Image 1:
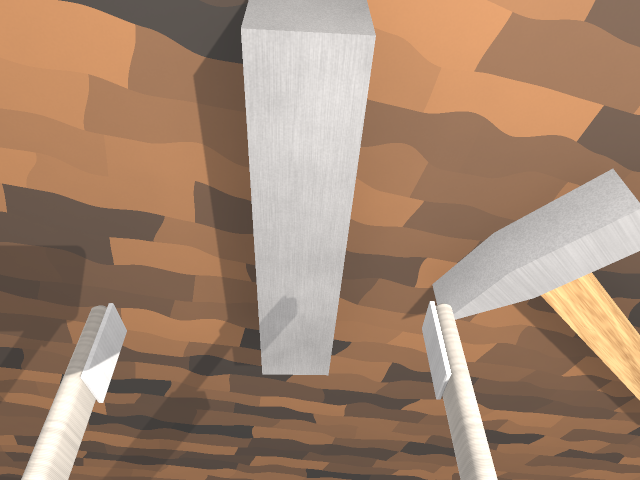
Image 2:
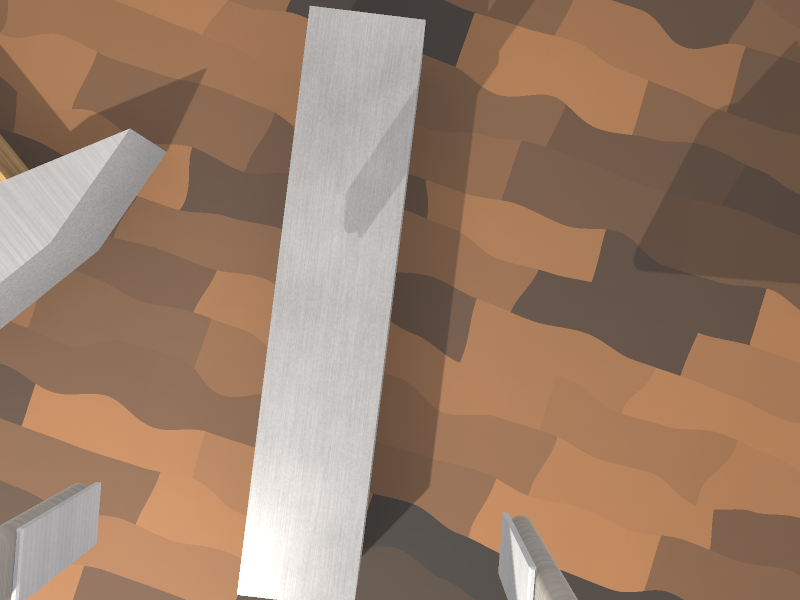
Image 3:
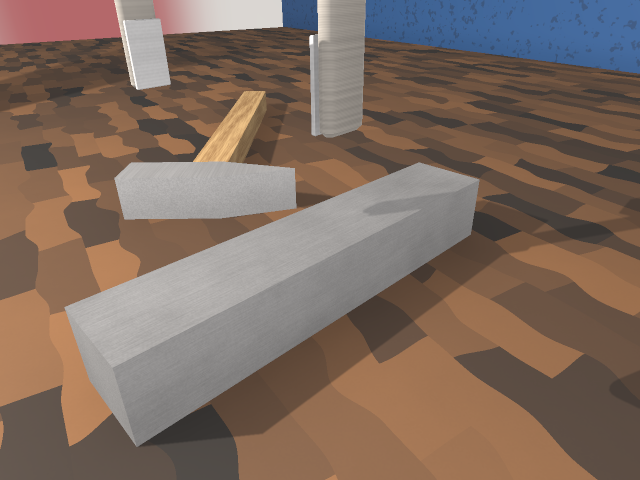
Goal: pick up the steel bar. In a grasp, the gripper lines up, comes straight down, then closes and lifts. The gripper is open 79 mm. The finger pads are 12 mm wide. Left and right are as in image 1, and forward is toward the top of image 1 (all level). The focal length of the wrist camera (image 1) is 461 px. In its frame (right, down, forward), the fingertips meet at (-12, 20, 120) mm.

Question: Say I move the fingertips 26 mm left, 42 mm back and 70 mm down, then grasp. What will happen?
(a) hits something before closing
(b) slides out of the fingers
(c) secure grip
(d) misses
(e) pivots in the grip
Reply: a

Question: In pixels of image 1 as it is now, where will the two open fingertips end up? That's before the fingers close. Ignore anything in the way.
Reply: (136, 240) and (320, 239)

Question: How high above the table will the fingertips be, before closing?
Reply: 19 mm

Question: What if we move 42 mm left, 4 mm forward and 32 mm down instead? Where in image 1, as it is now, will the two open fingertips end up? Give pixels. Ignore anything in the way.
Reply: (6, 222) and (269, 221)

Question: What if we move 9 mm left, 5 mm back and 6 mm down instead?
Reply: (99, 310) and (385, 308)
